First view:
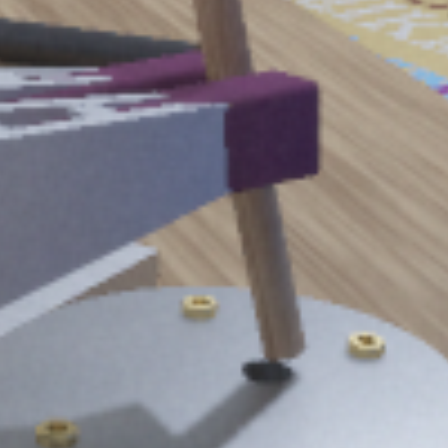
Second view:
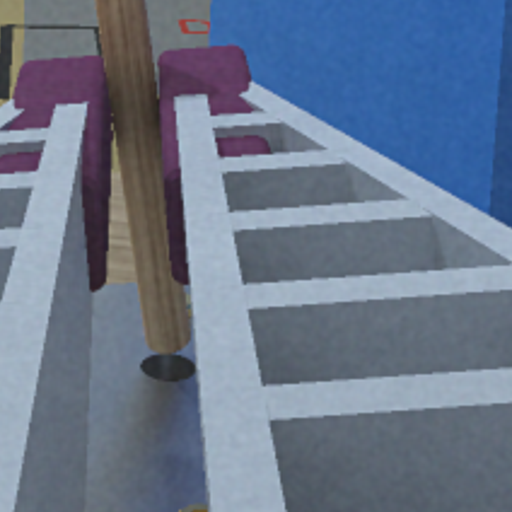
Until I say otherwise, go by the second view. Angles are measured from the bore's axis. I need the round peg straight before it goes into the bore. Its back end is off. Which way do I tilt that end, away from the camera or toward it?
Away from the camera.
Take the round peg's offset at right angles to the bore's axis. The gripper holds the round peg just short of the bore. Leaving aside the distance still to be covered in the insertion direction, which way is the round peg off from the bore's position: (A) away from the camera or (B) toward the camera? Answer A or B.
A
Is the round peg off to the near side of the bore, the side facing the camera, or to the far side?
far
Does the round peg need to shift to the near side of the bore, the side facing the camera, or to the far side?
near
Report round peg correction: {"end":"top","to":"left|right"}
{"end":"top","to":"right"}
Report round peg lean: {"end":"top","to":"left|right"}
{"end":"top","to":"left"}
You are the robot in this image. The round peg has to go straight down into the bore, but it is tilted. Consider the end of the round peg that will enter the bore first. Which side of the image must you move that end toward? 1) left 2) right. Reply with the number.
1
